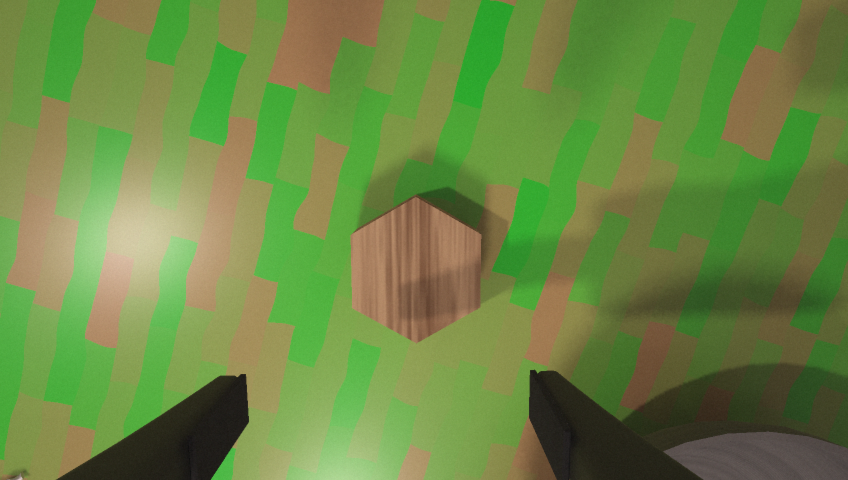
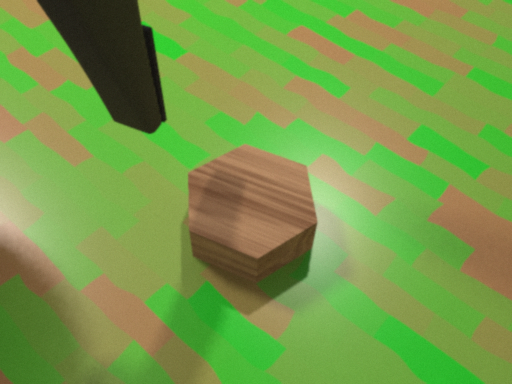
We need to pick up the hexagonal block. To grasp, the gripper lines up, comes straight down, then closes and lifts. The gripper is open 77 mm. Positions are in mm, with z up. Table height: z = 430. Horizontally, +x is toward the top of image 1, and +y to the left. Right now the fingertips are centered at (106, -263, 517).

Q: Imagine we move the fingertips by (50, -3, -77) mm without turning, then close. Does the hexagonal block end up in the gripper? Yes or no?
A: No

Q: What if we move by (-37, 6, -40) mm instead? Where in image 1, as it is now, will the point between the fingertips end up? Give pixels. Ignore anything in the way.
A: (379, 441)

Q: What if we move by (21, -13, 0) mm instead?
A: (437, 321)

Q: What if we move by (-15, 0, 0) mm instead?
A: (390, 447)

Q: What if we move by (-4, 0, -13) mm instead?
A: (391, 389)
